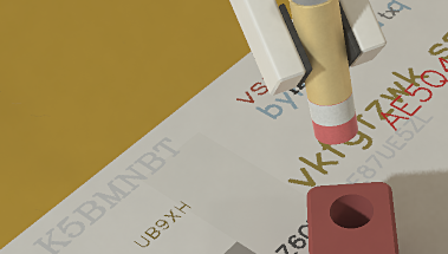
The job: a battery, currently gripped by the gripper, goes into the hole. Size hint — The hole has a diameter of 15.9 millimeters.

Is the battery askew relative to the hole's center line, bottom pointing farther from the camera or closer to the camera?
Closer
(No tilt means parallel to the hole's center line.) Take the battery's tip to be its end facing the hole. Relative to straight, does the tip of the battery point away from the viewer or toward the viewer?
toward
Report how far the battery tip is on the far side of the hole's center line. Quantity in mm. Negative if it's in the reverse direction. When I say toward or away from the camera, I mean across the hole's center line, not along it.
-1
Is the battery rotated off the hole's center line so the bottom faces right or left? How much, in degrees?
Right, 5 degrees
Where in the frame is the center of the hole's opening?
x=351, y=211
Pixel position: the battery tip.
x=336, y=132
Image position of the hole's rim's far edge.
x=350, y=194
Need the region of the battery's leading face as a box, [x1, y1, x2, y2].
[314, 119, 358, 145]
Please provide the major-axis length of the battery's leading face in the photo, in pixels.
44 px
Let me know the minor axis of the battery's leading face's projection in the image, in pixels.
25 px
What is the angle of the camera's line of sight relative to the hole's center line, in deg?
39 degrees
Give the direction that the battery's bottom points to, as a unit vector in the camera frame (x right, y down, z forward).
[0.07, 0.77, 0.63]
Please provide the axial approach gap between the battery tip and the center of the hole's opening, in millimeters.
43 mm
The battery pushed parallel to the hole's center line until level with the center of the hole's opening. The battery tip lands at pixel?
x=342, y=214
